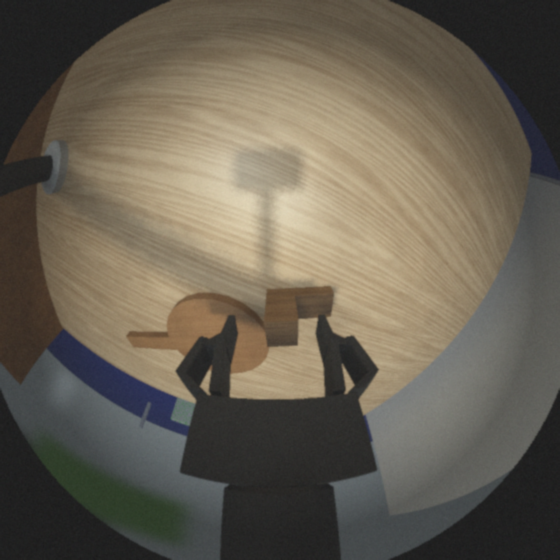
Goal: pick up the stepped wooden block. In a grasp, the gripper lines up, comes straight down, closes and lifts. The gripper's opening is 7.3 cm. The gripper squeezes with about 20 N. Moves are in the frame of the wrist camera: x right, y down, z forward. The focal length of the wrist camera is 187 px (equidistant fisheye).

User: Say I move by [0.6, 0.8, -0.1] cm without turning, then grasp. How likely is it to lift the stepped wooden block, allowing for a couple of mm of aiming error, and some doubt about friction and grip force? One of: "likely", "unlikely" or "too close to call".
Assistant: too close to call

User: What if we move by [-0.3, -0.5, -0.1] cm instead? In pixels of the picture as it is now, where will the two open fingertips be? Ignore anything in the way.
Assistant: [232, 319] and [313, 319]

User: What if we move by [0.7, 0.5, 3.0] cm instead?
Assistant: [250, 323] and [317, 322]

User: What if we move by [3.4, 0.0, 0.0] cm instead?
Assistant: [274, 325] and [351, 323]

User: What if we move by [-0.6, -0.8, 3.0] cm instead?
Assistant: [237, 311] and [306, 310]

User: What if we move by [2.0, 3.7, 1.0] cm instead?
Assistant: [260, 358] and [332, 355]

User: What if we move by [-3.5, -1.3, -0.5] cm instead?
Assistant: [199, 311] and [278, 312]

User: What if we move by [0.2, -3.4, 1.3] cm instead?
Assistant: [240, 287] and [316, 287]

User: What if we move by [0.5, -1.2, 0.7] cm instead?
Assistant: [243, 311] and [320, 310]
